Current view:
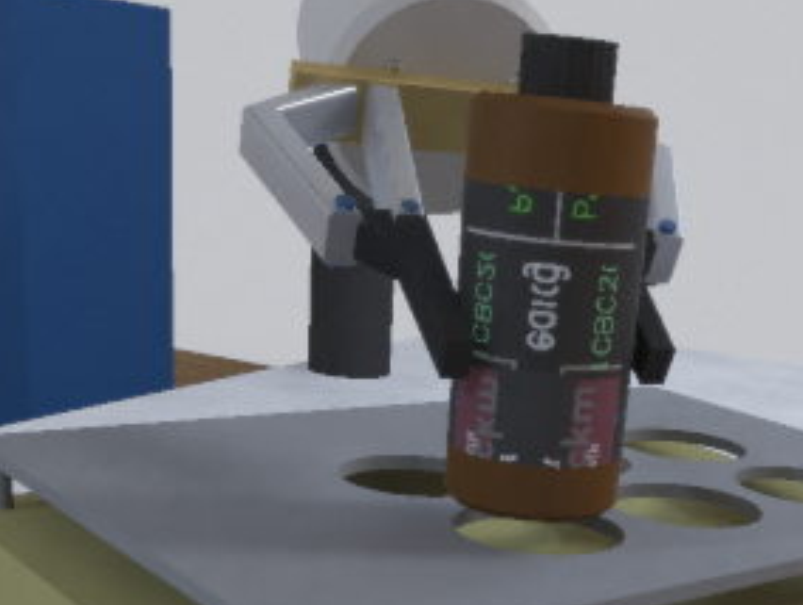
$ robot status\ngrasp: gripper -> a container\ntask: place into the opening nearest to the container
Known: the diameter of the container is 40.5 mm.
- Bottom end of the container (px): (530,499)
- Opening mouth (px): (538,527)
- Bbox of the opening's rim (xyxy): [451, 502, 624, 555]
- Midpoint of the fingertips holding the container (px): (560,363)
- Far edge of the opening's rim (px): (540,503)
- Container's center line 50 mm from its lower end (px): (549,282)
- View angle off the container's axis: 74 deg
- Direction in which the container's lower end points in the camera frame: [-0.10, 0.93, 0.34]
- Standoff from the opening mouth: 7.9 mm
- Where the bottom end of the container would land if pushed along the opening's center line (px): (527,531)
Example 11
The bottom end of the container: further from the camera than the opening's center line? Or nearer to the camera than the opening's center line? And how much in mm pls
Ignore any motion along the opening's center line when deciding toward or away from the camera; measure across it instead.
Unclear from this view: somewhere between 11.0 mm nearer and 0.0 mm. I'd look again from closer, or from another side.
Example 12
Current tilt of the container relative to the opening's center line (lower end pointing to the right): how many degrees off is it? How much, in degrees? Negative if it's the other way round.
0
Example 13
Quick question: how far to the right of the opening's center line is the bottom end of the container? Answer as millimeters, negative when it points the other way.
-2.6
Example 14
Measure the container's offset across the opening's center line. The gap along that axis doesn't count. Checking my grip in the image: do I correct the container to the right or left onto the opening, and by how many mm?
Right, 2.6 mm
